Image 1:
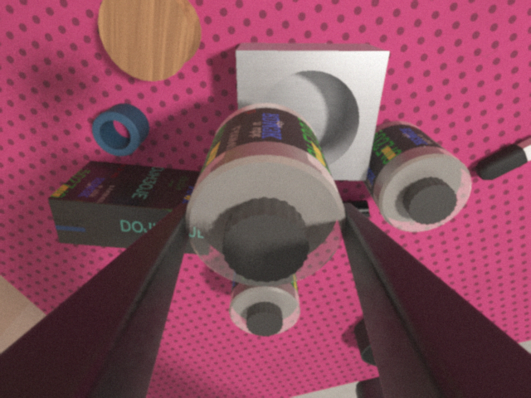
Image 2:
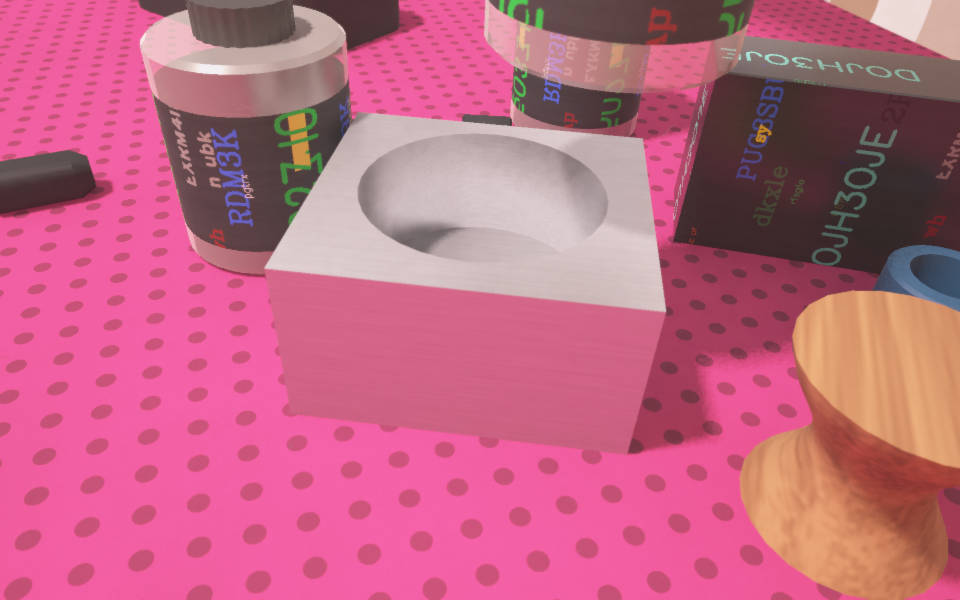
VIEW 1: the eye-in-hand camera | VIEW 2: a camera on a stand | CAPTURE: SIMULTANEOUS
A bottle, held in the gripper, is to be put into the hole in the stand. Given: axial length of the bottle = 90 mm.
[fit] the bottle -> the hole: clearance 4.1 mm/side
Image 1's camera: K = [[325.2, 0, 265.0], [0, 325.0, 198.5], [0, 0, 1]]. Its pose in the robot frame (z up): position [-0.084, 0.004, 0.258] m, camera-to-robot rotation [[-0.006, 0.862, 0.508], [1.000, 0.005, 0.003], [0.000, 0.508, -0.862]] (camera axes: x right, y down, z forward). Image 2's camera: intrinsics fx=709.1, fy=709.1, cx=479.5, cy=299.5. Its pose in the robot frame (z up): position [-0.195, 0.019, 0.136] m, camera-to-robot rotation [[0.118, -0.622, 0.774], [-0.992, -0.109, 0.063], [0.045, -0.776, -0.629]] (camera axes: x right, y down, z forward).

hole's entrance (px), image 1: (307, 124)
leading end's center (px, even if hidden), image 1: (265, 156)
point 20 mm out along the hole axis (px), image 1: (311, 134)
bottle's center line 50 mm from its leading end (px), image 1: (265, 196)
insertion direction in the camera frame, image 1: [0.00, -0.51, 0.86]
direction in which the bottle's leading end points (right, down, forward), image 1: [0.00, -0.51, 0.86]
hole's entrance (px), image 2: (483, 189)
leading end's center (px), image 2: (608, 45)
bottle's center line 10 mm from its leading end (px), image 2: (614, 6)
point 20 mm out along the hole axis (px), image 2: (486, 127)
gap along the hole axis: 43 mm
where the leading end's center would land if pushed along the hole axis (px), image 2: (585, 189)
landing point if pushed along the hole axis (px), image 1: (265, 132)
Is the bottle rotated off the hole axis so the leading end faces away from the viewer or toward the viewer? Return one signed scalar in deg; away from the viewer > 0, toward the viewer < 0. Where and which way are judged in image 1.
0
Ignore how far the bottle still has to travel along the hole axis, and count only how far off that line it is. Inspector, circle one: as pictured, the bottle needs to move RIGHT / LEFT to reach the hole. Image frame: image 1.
Right
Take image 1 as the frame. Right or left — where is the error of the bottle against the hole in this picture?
Left
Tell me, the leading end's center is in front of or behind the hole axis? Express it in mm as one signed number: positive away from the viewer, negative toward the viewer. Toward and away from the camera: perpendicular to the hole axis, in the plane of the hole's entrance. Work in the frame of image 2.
6
